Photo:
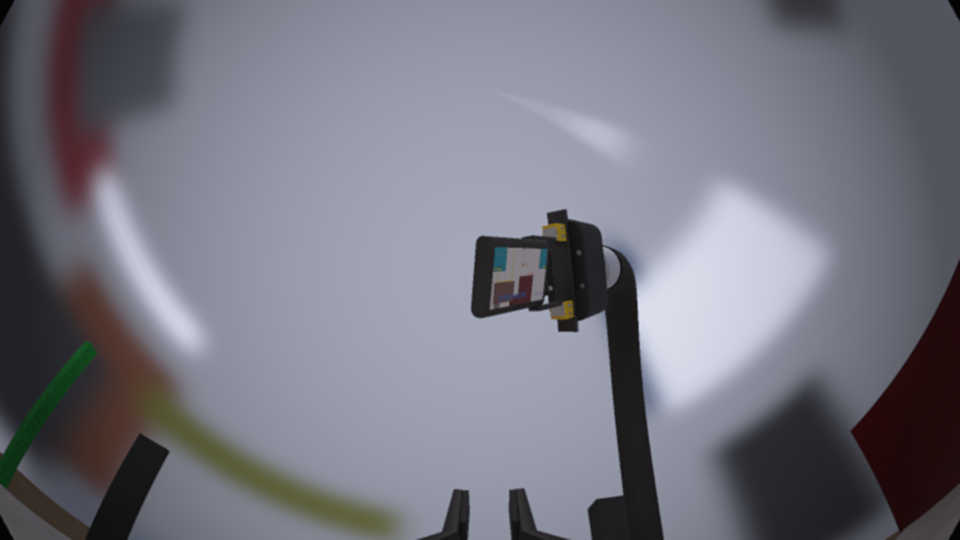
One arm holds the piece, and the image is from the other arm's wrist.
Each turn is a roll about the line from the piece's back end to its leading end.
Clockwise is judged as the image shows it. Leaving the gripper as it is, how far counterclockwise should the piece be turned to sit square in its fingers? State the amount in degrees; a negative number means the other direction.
13
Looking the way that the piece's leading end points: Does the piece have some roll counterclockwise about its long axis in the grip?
yes
